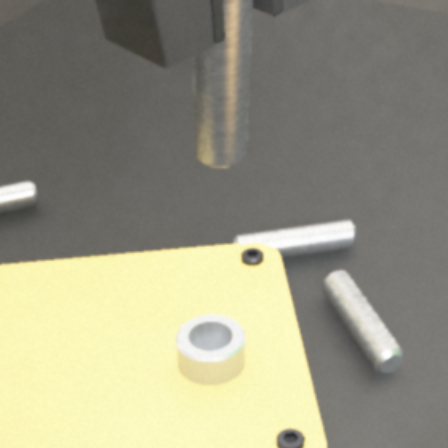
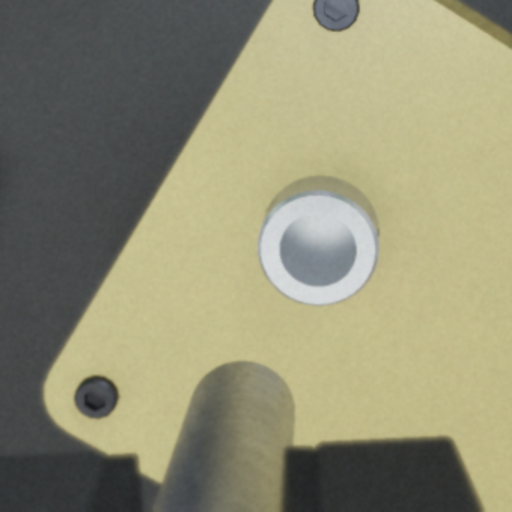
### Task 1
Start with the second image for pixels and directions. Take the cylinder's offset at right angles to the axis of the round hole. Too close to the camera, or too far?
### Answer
Too far.

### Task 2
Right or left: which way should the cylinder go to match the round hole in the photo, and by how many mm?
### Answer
Right, 3 mm

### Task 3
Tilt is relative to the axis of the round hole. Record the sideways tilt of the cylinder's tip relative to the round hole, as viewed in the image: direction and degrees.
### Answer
Left, 1.6°

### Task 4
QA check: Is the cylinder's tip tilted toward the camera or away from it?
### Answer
The tip is tilted 7.3° away from the camera.

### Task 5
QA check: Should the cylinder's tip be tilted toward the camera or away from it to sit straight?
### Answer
The tip should be tilted 7.3° toward the camera.

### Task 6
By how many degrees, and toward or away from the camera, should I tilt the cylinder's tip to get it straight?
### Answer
7.3 degrees, toward the camera.
